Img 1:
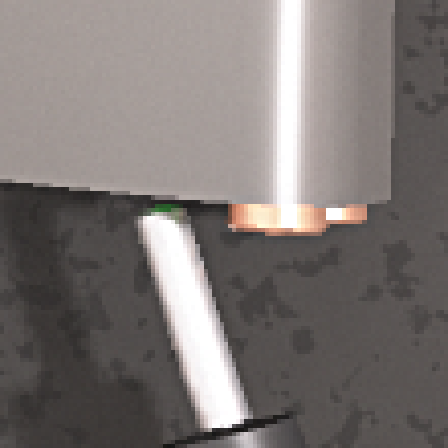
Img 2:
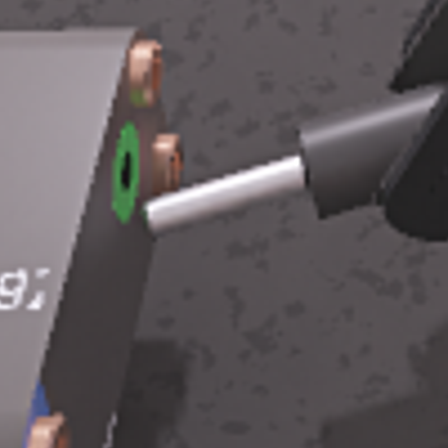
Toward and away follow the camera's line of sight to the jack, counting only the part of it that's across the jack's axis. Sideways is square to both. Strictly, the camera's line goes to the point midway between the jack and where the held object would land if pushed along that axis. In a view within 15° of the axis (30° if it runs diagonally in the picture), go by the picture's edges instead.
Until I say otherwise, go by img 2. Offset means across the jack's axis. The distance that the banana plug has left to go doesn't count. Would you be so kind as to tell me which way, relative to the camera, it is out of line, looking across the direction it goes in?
Away from the camera
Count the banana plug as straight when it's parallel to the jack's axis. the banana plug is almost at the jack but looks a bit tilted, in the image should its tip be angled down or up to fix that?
its tip should be angled up.
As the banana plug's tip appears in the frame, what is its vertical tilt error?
Tip tilted down
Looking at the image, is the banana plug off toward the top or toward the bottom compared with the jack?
It's off toward the bottom of the image.
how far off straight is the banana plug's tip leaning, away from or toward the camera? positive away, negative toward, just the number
-11°
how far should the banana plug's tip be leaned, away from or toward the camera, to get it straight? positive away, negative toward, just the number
+11°
